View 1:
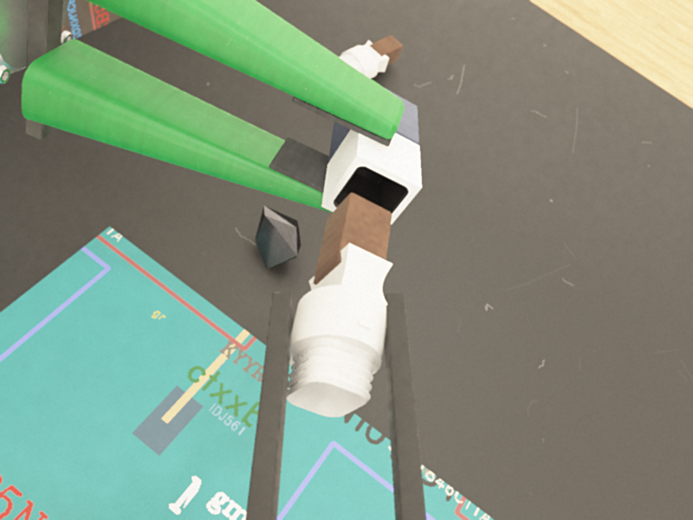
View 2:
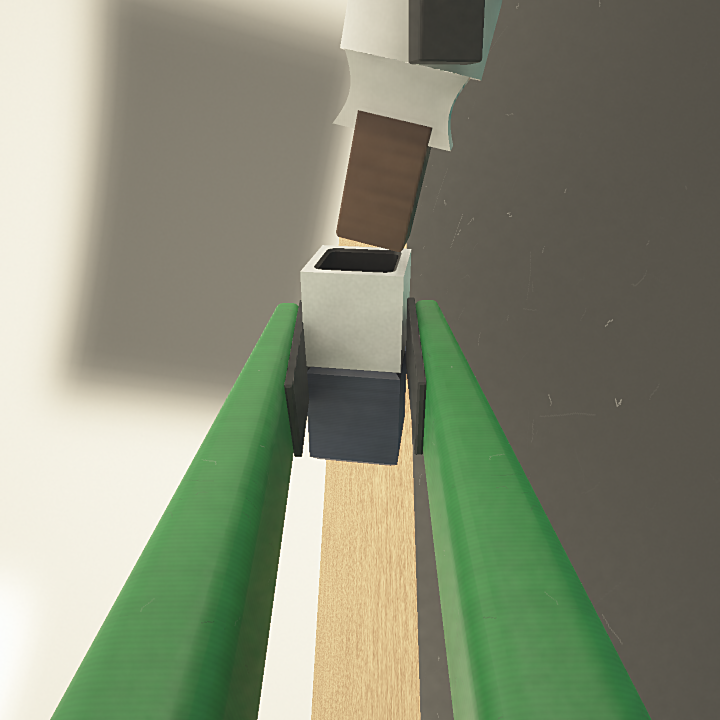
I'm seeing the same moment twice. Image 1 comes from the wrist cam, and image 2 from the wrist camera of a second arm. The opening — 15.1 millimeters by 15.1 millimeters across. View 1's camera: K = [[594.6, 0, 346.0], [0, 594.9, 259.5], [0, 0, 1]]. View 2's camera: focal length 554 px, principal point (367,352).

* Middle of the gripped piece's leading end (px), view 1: (359,214)
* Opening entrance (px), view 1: (370,197)
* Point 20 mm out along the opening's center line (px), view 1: (368,246)
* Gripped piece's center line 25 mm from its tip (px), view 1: (345,291)
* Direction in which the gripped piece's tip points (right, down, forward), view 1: [0.15, -0.80, 0.58]
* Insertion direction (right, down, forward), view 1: [0.06, -0.69, 0.72]
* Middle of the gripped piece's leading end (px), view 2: (373,236)
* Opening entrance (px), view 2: (359,259)
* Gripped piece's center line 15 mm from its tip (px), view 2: (390,159)
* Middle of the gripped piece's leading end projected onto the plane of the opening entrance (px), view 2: (373,262)
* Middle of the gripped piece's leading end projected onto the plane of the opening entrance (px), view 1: (360,202)
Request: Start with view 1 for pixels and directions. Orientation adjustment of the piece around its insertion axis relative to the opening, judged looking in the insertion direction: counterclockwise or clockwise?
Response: counterclockwise
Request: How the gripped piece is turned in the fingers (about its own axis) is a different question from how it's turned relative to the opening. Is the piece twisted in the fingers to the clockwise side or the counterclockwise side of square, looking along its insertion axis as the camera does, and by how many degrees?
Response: the clockwise side, 29 degrees
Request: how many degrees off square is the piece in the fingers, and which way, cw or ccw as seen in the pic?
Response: 29° cw
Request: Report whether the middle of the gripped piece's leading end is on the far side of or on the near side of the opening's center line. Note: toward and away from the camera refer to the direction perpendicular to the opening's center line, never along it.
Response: Far side
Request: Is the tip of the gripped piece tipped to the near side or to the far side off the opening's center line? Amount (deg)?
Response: Near side, 10°
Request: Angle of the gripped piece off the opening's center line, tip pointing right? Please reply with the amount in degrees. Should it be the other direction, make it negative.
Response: +5
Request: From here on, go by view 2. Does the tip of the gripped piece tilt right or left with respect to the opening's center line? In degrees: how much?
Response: Left, 11°
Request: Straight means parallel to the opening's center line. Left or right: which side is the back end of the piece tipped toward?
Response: Right
